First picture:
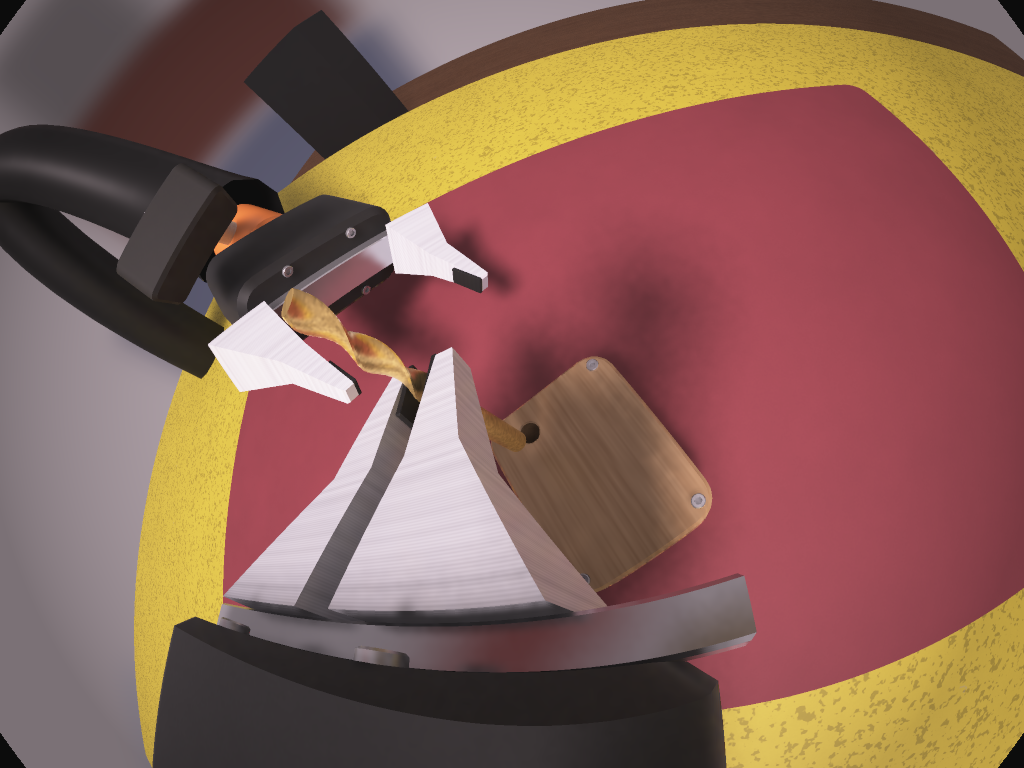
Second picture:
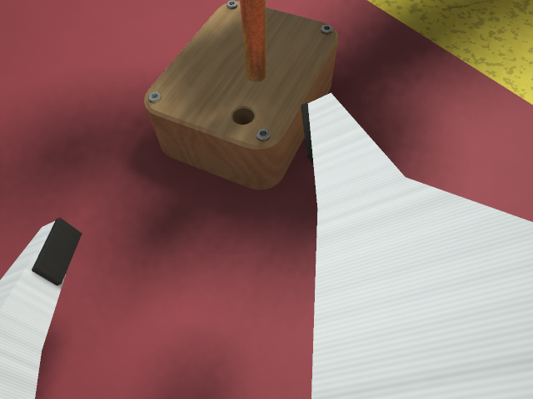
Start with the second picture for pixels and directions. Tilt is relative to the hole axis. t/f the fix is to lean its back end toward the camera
false
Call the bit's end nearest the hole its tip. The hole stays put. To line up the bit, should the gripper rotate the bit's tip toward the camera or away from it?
Rotate the tip 2° toward the camera.
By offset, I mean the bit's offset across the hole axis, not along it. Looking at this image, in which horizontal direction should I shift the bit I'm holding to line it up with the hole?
To the left.
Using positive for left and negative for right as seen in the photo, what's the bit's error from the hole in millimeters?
-5.0 mm
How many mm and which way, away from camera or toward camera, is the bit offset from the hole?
4.5 mm away from the camera.
